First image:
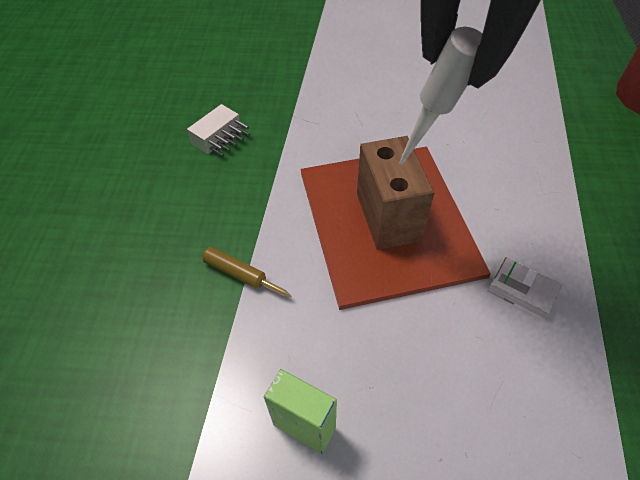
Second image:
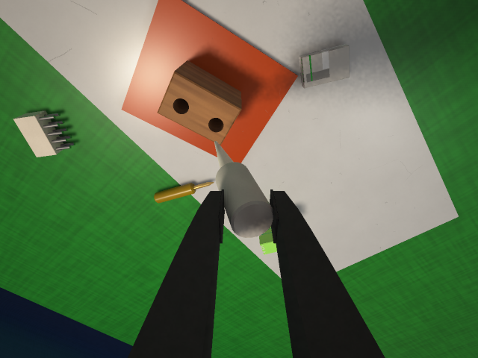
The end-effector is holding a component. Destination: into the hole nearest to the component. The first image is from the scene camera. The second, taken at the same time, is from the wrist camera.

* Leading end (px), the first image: [400, 163]
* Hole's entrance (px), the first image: [399, 184]
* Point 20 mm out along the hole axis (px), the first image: [402, 163]
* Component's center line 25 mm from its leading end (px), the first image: [415, 137]
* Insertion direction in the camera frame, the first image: [0.02, 0.57, 0.82]
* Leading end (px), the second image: [215, 142]
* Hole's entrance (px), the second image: [216, 125]
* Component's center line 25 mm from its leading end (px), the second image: [222, 156]
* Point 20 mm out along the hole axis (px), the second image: [213, 134]
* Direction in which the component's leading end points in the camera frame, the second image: [-0.24, -0.46, 0.86]
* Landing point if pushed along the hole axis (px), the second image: [218, 130]
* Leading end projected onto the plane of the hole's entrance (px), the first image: [396, 189]
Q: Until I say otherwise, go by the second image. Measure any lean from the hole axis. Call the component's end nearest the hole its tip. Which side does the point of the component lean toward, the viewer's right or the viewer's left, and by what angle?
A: The viewer's left, 13°
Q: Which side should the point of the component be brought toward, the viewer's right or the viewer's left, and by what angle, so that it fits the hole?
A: The viewer's right, 13°
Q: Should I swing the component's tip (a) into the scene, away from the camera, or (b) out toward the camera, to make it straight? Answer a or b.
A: b
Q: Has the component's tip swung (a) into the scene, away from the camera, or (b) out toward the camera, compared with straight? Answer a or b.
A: a
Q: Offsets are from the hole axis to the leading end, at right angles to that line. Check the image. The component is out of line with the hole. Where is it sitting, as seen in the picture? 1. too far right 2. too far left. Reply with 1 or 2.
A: 1
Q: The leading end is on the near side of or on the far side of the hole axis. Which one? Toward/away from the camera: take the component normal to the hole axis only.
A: Far side
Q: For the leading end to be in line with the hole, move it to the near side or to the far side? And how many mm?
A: 3.7 mm to the near side
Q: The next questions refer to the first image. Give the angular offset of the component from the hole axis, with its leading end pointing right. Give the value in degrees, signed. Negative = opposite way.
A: -13
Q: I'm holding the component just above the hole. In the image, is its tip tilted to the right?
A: No
